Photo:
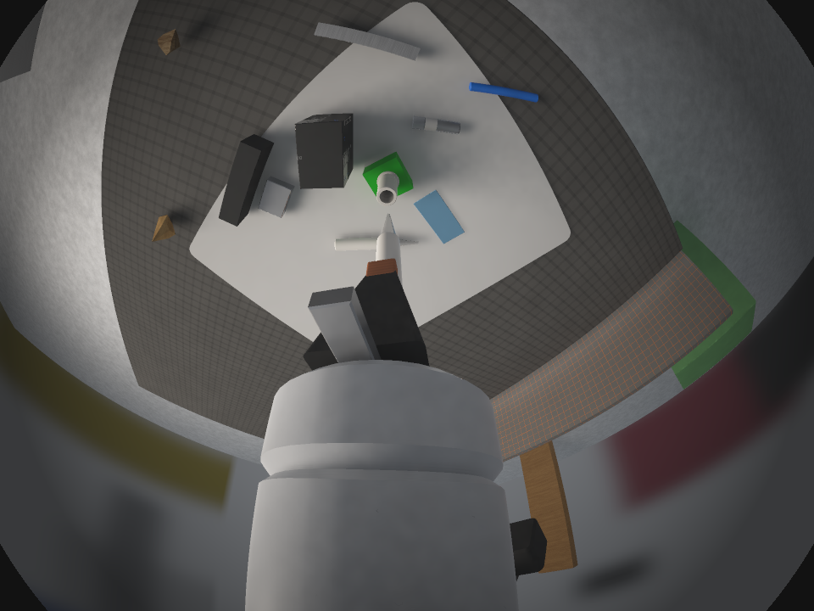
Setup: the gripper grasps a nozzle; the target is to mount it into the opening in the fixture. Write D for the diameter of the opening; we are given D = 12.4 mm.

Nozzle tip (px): (388, 215)
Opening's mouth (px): (386, 196)
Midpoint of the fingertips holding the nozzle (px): (387, 283)
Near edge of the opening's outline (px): (387, 190)
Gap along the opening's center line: 39.8 mm
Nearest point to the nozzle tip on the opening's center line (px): (384, 216)
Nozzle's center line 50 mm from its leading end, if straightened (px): (386, 251)
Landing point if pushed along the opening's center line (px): (389, 195)
